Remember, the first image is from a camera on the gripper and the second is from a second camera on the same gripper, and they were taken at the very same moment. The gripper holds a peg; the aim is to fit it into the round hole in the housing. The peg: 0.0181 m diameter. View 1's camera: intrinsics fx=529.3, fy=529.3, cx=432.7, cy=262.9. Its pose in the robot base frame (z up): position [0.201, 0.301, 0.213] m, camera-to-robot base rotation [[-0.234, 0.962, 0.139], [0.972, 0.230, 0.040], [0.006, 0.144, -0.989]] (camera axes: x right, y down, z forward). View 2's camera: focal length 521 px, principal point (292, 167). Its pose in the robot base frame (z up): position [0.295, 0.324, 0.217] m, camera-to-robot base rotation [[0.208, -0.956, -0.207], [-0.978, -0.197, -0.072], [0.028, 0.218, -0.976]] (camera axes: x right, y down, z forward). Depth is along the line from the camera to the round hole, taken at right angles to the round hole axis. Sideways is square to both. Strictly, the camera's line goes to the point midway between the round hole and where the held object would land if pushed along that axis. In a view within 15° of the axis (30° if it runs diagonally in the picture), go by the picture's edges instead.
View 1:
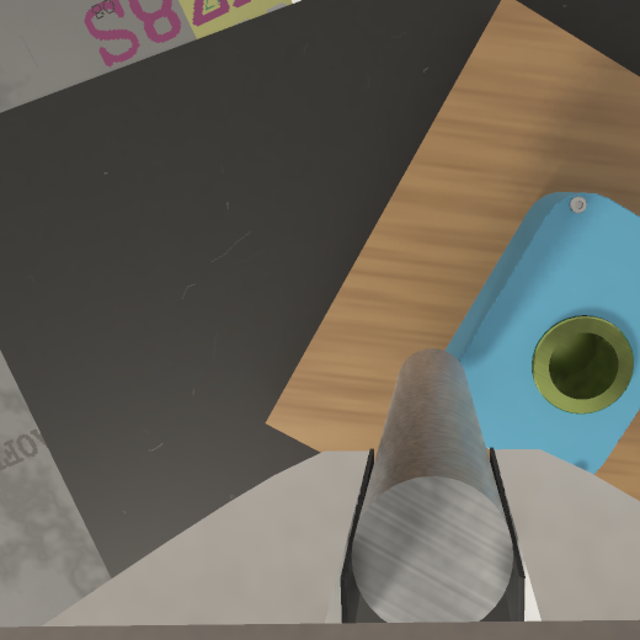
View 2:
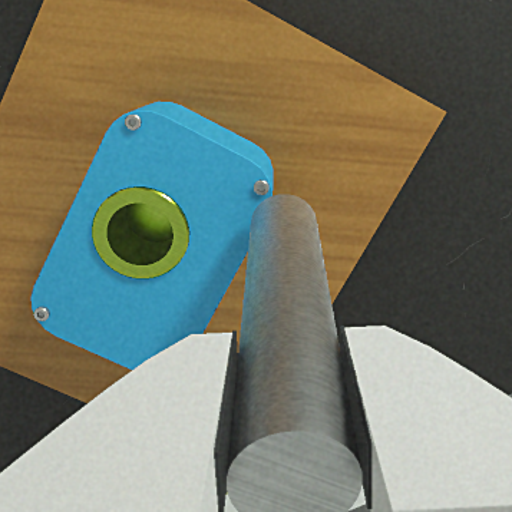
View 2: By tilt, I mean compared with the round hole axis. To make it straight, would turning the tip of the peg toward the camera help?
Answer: No
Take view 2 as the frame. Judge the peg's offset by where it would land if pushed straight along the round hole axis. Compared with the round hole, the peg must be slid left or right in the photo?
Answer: Left
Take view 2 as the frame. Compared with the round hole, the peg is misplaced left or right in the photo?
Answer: Right
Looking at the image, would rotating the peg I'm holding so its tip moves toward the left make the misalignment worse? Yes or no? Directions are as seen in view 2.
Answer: Yes
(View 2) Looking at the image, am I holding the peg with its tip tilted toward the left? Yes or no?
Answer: Yes
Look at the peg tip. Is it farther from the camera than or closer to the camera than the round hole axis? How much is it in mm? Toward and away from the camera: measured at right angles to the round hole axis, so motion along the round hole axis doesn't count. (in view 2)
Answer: closer, 18.4 mm
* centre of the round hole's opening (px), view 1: (583, 366)
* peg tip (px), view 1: (432, 383)
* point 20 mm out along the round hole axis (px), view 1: (608, 395)
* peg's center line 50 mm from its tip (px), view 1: (432, 458)
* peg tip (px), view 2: (283, 224)
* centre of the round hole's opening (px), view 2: (140, 234)
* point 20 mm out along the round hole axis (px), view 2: (118, 262)
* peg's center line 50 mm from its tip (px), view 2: (288, 344)
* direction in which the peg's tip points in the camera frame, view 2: [-0.03, -0.34, 0.94]
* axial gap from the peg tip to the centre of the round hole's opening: 4.2 mm
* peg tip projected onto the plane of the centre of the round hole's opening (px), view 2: (283, 219)
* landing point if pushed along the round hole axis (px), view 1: (431, 377)
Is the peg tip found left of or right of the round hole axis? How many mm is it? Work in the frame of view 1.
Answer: left, 38.4 mm
